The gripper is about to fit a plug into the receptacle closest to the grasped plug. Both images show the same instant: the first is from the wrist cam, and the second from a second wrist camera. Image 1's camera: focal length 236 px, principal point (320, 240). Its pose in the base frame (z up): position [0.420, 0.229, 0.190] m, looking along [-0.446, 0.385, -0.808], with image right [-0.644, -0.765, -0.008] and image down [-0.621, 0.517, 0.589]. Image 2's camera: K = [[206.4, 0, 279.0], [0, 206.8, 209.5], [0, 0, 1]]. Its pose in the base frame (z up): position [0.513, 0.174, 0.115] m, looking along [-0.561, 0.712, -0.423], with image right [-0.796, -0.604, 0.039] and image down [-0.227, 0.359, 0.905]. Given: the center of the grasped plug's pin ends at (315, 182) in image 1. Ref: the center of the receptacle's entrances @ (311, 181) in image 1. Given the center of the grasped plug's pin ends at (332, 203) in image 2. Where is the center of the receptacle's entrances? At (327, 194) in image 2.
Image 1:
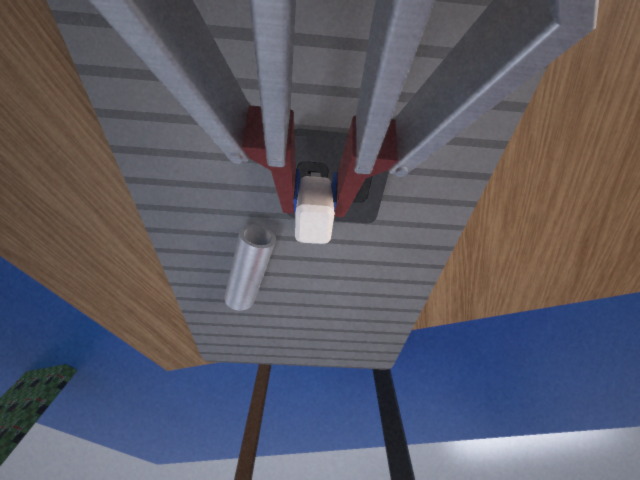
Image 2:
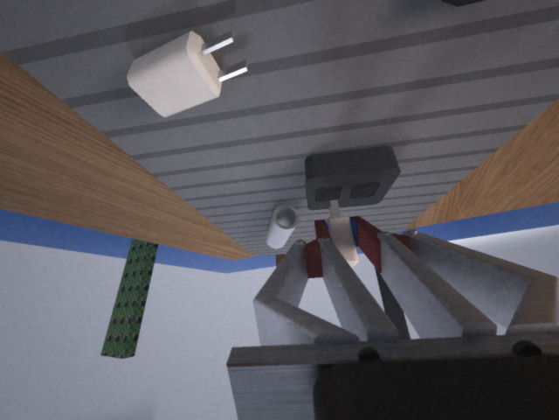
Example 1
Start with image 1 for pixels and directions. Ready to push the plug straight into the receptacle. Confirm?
No. Move the plug 2.4 mm left and 4.1 mm away from the camera. Then slide it straight in.
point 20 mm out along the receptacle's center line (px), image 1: (310, 192)
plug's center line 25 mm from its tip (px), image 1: (314, 199)
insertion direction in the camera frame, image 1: [0.01, -0.59, 0.81]
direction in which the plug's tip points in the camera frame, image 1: [-0.01, -0.62, 0.79]
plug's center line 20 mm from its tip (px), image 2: (336, 224)
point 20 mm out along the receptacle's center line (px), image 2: (331, 214)
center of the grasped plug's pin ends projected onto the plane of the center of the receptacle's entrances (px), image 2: (330, 191)
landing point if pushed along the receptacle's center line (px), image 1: (315, 176)
